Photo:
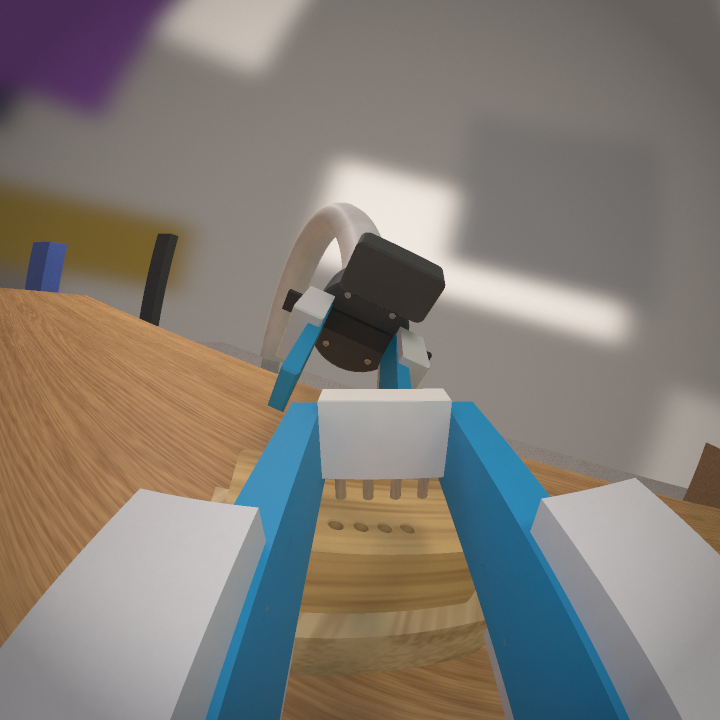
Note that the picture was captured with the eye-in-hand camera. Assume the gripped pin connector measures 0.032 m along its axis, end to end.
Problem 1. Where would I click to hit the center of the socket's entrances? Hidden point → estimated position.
[373, 527]

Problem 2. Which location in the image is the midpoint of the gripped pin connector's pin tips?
[381, 496]

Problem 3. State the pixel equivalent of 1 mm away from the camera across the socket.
1.8

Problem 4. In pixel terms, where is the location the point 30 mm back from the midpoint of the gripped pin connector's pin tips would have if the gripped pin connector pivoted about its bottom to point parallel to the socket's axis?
[411, 402]

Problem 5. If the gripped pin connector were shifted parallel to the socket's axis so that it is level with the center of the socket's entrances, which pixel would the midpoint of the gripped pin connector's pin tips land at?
[371, 527]

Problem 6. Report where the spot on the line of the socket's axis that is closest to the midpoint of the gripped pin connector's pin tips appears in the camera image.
[384, 496]

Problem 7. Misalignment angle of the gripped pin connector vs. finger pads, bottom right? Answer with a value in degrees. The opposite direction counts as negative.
0

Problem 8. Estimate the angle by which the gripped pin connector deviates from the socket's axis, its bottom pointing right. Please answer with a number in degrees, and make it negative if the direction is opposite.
+13

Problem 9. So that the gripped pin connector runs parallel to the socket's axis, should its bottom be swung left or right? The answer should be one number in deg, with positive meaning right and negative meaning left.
-13

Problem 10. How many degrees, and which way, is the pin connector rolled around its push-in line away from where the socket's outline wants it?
13° clockwise.

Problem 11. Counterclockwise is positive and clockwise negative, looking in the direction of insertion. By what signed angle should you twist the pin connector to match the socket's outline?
+13°

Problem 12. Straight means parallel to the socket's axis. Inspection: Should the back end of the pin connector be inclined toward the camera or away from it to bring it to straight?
The back end should be inclined 10° away from the camera.

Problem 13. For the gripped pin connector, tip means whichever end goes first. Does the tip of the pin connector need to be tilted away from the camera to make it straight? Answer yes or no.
no

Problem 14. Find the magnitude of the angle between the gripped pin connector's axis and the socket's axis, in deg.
16 degrees
